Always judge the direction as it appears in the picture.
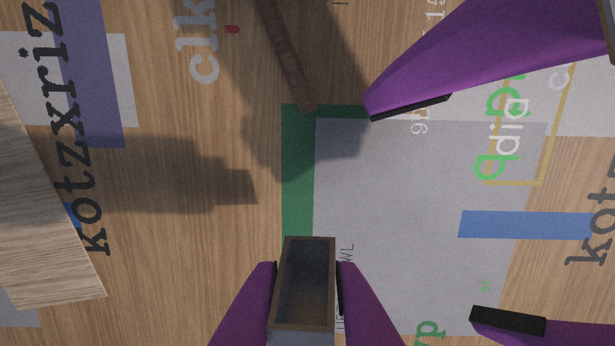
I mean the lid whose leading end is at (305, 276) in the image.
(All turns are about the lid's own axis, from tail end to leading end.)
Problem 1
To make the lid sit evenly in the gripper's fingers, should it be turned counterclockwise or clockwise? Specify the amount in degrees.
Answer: Counterclockwise, 5°
